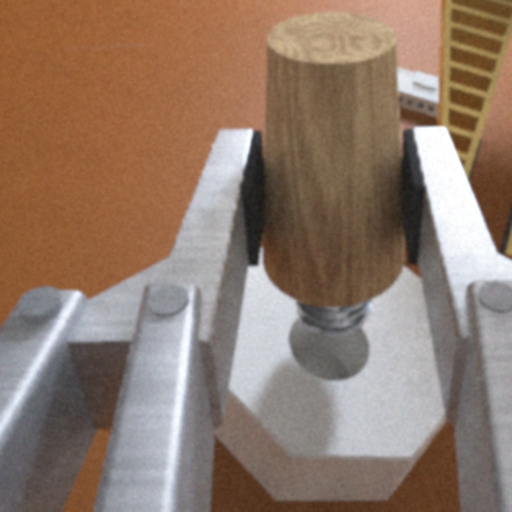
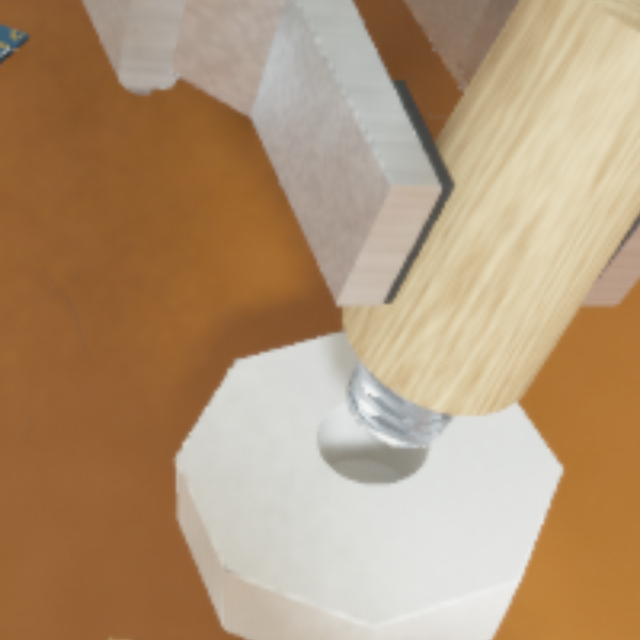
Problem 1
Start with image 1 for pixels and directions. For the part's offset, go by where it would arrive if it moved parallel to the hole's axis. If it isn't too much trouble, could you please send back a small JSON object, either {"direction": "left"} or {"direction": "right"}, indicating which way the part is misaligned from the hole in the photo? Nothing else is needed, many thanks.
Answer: {"direction": "left"}
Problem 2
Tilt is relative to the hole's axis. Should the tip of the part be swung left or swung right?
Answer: It should be swung left.
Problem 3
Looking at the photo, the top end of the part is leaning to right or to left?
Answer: left
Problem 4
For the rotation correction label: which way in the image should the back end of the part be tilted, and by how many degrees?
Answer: Right, 15°
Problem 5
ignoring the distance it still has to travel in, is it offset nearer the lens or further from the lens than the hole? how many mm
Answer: further from the lens, 2 mm
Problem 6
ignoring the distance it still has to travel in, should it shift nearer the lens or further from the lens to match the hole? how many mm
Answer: nearer the lens, 2 mm
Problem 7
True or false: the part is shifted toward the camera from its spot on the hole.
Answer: False
